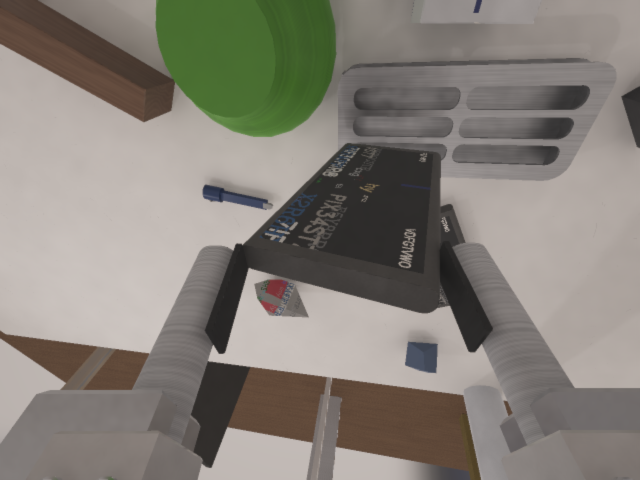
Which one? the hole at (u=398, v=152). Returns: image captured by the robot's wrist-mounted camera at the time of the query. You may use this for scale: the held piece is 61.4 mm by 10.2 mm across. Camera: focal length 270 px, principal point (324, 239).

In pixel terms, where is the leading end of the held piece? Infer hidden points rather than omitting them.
(389, 155)
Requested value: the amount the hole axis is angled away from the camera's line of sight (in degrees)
21 degrees
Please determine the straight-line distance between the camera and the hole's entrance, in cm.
20.6 cm
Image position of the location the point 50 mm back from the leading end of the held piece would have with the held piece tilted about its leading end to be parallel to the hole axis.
(390, 193)
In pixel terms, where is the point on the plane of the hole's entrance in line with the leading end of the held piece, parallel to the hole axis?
(388, 144)
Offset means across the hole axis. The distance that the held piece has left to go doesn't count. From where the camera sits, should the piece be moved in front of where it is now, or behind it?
behind
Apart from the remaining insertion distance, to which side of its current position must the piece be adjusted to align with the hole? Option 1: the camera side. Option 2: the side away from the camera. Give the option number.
2
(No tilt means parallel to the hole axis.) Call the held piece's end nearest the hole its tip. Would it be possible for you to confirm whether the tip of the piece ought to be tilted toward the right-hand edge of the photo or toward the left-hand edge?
It ought to be tilted toward the left-hand edge.
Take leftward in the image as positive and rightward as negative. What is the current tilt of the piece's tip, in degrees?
-9°
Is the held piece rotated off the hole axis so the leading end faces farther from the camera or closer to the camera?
Farther
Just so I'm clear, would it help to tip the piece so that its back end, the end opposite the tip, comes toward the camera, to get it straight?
No
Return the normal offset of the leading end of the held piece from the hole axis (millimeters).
8.8 mm
